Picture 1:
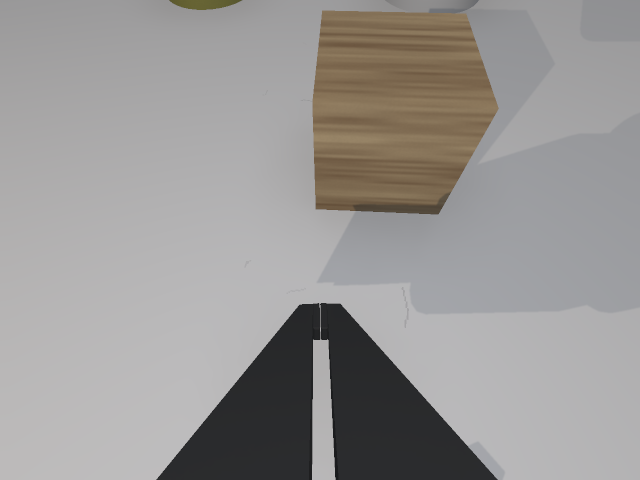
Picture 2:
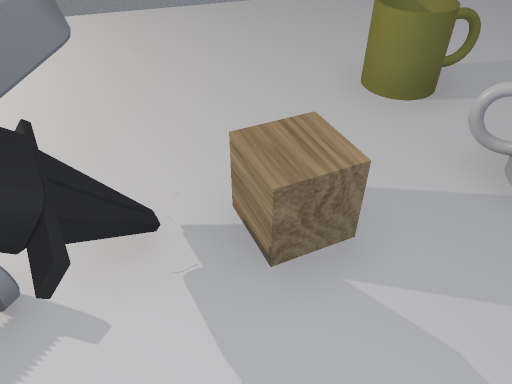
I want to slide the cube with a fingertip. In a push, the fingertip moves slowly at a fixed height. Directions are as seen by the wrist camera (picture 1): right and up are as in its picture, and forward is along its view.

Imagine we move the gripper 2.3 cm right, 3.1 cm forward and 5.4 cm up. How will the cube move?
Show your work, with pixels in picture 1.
The push goes from (320, 308) to (368, 177).
In picture 1, it goes mostly up.
The center of mass is at (384, 119). Projected to the push's height, it's at (378, 149).
The push's line passes through the center of mass.
Pushing up, through the center of mass, slides it with almost no turn.
Answer: It slides along with almost no turn.
